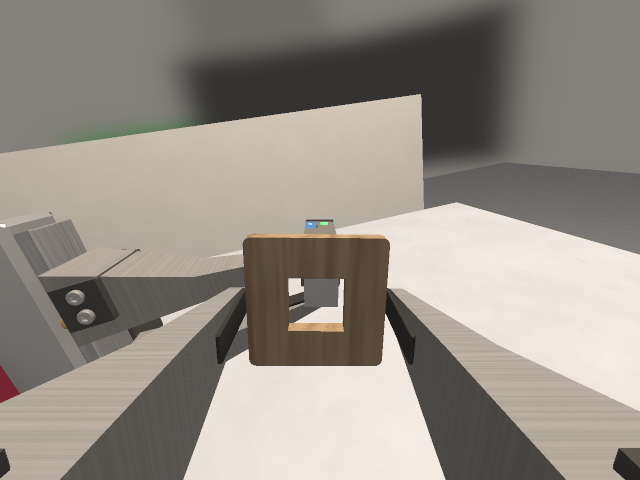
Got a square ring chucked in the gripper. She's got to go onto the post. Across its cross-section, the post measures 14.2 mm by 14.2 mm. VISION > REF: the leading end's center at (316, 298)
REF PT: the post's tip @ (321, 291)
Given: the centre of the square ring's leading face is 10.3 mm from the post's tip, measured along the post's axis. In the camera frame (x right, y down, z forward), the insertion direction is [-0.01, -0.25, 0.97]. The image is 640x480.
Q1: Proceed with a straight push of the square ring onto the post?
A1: Yes. It's lined up and straight, so push it straight on.
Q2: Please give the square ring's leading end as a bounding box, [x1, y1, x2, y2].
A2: [246, 233, 386, 356]
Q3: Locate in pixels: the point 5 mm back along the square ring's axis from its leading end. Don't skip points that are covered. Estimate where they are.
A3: (316, 304)
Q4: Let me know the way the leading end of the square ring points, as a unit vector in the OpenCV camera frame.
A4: [-0.01, -0.25, 0.97]
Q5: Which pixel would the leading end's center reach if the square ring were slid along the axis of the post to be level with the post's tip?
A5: (316, 287)
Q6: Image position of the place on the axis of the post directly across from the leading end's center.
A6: (321, 302)
